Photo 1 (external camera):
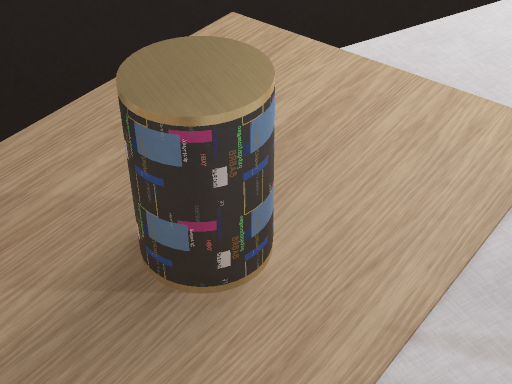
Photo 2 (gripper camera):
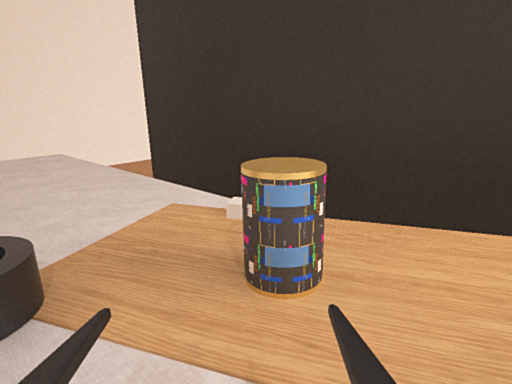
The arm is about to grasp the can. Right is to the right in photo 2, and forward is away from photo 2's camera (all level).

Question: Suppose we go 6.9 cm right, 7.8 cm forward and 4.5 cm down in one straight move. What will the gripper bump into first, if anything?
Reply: Nothing
